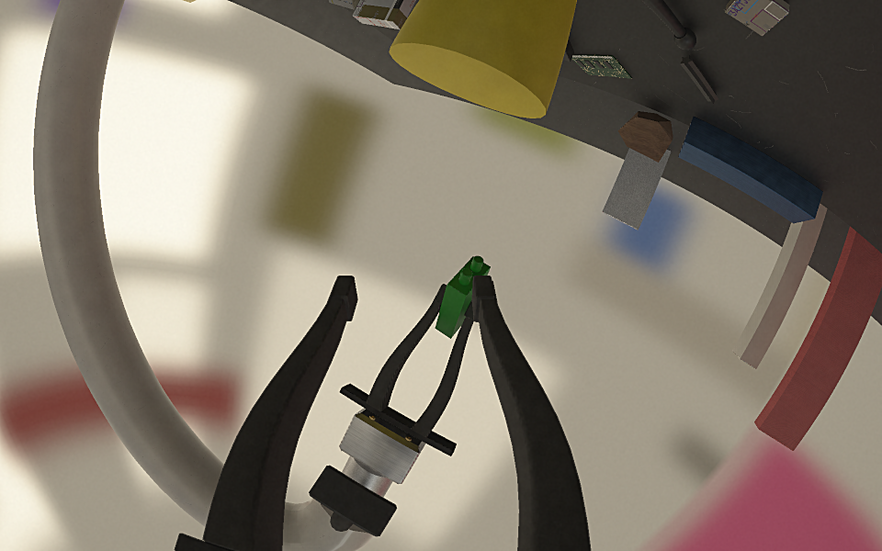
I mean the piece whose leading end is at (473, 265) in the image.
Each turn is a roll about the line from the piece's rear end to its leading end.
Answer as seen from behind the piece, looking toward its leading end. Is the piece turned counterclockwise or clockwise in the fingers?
counterclockwise
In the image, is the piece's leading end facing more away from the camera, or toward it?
toward
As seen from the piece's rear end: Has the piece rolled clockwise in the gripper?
no
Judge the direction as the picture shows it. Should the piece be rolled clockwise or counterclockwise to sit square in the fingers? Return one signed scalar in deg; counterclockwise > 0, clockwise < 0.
7
